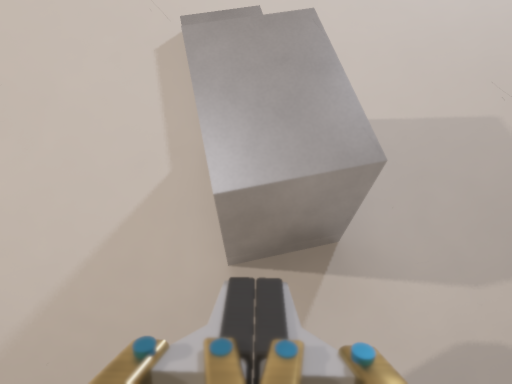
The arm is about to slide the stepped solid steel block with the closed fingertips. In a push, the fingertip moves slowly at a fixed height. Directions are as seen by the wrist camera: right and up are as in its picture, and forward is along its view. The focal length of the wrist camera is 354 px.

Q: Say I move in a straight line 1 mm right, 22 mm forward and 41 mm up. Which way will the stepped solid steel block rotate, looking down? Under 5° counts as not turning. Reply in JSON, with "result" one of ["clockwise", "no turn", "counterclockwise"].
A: {"result": "no turn"}

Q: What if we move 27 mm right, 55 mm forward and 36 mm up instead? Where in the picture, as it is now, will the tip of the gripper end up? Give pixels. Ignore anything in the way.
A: (315, 190)

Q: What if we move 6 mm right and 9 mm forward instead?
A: (274, 305)

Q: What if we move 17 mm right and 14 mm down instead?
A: (314, 366)

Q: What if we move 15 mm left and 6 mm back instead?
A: (199, 323)

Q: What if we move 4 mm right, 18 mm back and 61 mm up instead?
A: (272, 84)

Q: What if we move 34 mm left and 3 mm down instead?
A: (136, 325)
